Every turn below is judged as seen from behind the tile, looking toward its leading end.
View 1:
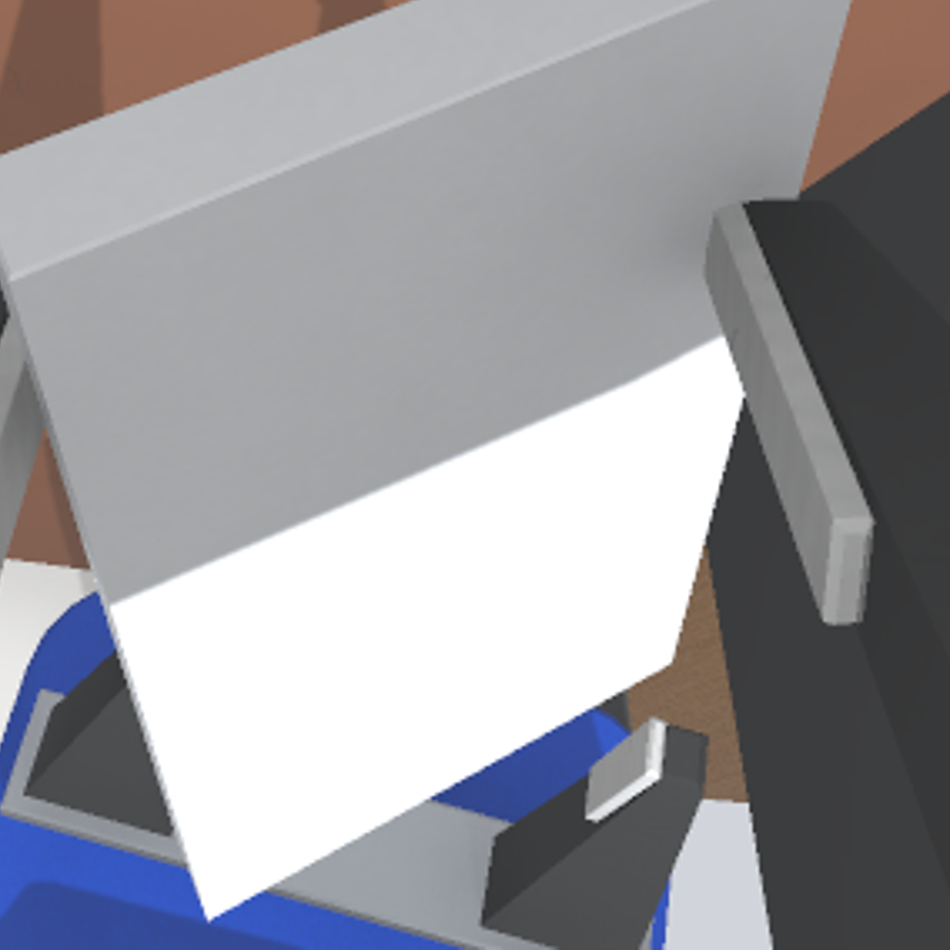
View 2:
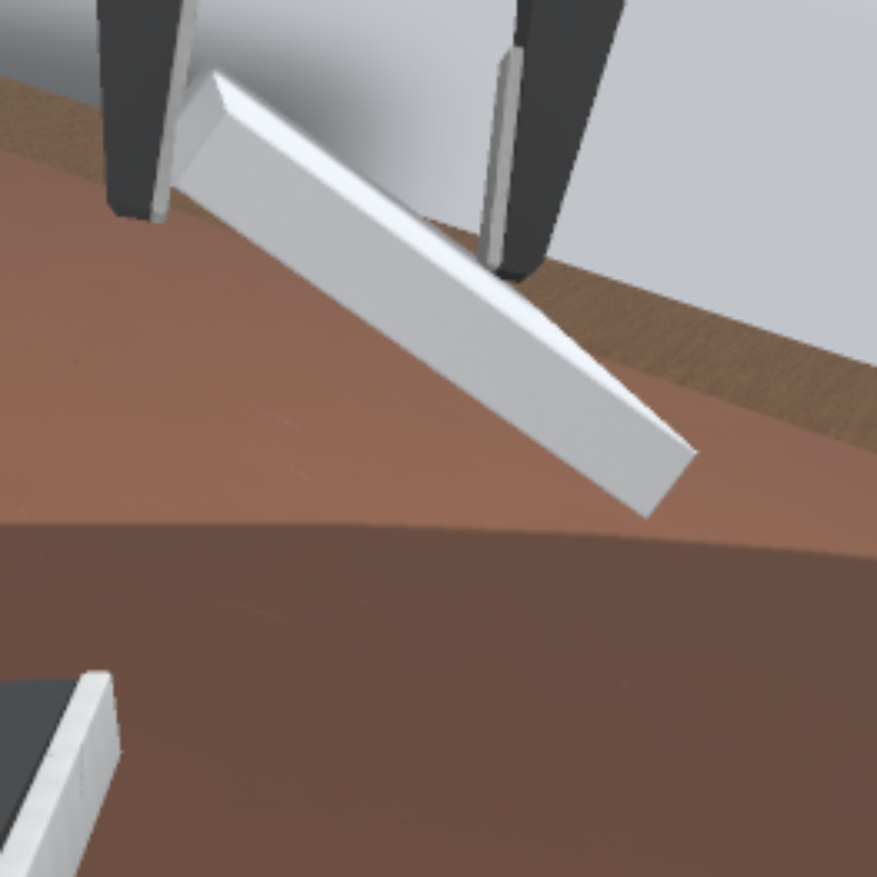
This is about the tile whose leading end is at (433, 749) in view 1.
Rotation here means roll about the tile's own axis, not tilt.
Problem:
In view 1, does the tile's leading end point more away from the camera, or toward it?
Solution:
away
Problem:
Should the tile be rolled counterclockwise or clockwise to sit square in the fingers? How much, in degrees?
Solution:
clockwise, 26.1 degrees
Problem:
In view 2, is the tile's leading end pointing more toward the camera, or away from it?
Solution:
toward
